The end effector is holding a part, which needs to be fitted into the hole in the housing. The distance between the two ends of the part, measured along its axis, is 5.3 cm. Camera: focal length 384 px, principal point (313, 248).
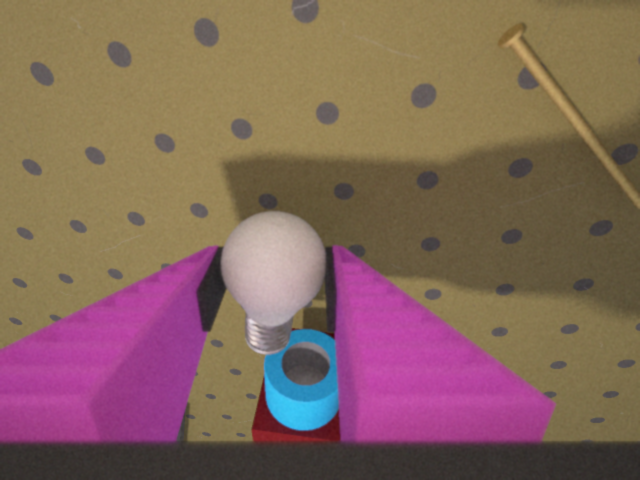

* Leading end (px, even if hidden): (267, 336)
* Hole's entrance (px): (305, 362)
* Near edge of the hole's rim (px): (306, 385)
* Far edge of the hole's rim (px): (305, 342)
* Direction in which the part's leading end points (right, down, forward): [-0.13, 0.76, 0.64]
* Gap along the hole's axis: 8.9 mm
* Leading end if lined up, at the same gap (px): (306, 349)
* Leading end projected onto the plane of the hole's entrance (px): (268, 349)
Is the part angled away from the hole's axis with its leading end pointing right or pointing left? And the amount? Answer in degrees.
Left, 5.1 deg
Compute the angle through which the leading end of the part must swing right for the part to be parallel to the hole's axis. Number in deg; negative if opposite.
5.1
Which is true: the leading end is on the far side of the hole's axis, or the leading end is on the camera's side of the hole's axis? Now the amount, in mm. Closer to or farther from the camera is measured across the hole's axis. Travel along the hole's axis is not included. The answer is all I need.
Far side, 5.9 mm
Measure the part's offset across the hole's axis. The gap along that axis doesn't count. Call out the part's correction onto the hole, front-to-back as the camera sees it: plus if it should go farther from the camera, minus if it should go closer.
-5.9 mm
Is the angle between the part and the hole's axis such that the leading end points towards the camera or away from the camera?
Towards
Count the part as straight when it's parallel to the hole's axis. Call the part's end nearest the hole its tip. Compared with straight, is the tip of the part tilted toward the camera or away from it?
The tip is tilted 1.7° toward the camera.
